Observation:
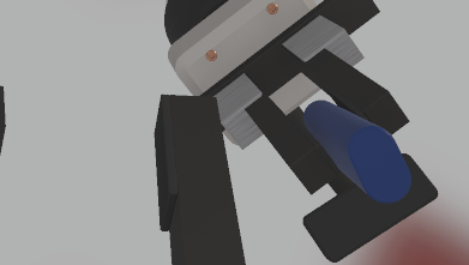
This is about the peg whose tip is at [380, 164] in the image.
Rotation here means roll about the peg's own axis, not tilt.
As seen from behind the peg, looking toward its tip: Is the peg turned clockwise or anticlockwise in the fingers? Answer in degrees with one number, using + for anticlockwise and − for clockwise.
13
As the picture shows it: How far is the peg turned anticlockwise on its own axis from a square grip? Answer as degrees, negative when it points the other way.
-13
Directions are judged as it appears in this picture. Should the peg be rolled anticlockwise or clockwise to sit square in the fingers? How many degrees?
anticlockwise, 13°
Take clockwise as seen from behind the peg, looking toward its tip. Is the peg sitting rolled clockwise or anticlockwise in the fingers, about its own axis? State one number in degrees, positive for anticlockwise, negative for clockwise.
13
